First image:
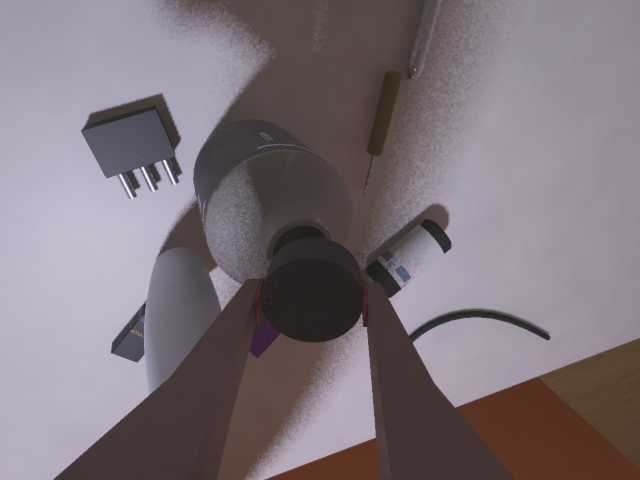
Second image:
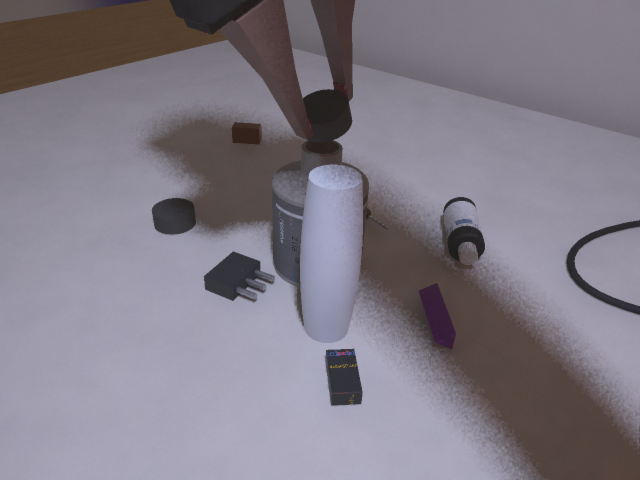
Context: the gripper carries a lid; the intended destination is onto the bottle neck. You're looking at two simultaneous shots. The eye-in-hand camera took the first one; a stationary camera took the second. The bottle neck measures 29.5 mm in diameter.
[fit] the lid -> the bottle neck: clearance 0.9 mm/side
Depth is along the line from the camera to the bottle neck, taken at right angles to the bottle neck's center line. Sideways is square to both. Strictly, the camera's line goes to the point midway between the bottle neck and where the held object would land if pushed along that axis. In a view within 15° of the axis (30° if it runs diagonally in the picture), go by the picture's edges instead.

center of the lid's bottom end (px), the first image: (314, 278)
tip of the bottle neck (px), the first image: (301, 251)
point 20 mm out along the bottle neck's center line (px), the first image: (316, 275)
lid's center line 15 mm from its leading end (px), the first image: (312, 301)
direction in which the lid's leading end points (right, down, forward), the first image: [0.02, -0.45, 0.89]
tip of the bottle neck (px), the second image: (322, 146)
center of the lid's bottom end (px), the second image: (326, 124)
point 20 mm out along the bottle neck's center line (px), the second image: (323, 119)
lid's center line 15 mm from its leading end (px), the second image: (321, 107)
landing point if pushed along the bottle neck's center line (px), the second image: (325, 147)
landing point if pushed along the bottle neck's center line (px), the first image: (301, 258)

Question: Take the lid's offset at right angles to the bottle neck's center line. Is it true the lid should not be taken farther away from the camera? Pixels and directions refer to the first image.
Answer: Yes

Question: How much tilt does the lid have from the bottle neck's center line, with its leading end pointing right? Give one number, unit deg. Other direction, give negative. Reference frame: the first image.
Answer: 19

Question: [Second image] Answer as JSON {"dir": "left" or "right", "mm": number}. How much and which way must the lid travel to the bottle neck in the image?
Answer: {"dir": "left", "mm": 2.3}
